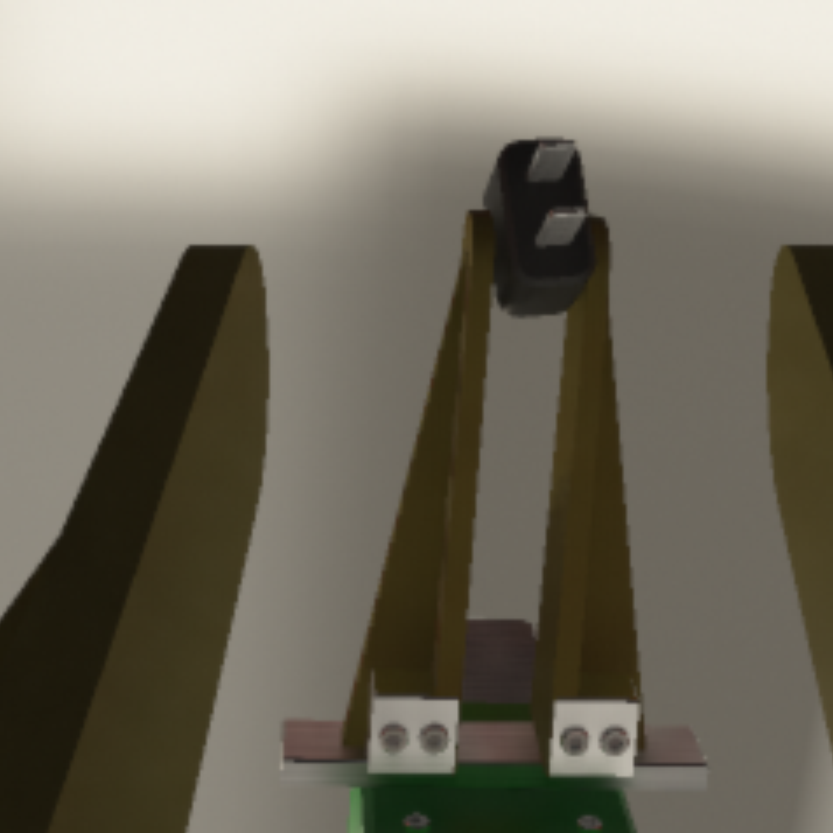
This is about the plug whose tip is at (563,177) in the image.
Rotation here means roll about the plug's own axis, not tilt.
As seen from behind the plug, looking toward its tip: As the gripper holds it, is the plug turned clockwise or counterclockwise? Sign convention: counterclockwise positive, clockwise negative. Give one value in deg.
-8.2
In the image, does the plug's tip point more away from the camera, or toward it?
toward
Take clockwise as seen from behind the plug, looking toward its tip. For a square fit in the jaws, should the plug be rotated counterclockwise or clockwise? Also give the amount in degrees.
counterclockwise, 8.2 degrees
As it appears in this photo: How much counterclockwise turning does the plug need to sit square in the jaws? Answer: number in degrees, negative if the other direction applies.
-8.2
